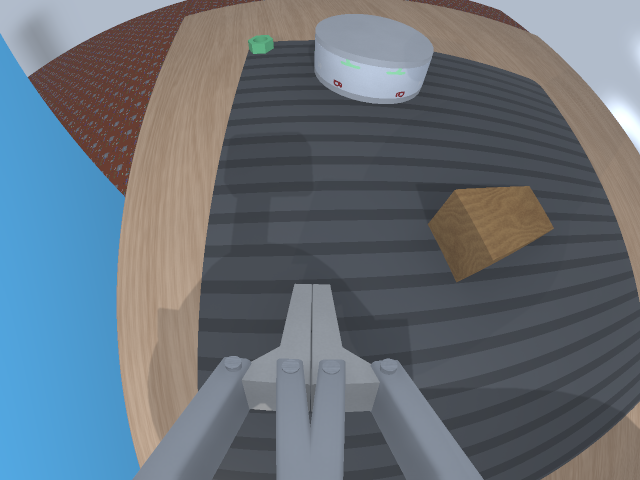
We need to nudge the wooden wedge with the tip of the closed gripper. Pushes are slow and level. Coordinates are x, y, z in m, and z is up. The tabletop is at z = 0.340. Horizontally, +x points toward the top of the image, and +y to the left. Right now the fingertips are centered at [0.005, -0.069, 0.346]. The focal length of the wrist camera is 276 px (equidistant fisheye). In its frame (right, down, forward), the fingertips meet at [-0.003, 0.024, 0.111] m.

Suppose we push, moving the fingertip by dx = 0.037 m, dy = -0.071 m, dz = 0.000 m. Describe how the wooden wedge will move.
It slides, and turns clockwise by about 10° (seen from above).
